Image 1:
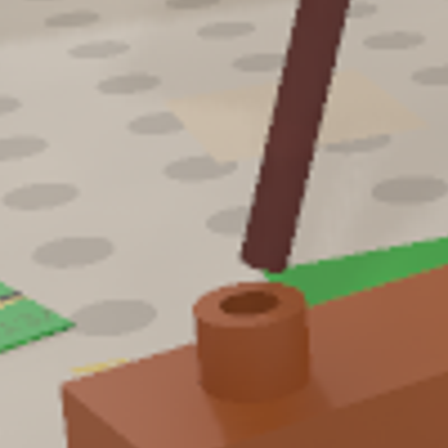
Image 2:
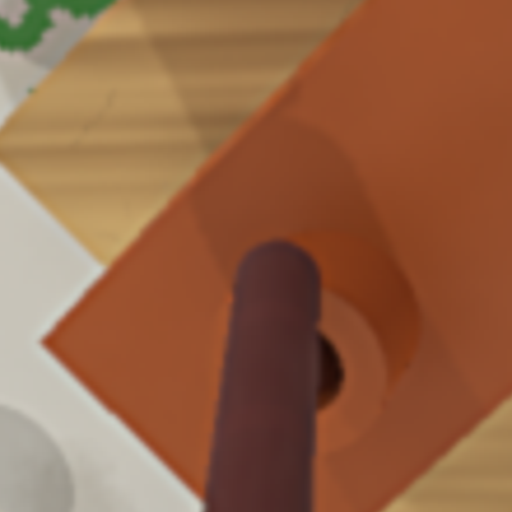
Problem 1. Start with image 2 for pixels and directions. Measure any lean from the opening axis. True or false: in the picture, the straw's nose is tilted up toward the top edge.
False
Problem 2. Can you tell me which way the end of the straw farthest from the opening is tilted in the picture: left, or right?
Right
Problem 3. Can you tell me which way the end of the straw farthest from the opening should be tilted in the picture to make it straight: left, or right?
Left
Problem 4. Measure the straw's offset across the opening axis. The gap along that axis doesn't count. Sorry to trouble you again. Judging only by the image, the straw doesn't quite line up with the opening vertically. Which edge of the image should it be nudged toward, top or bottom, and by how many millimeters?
Bottom, 7.1 mm
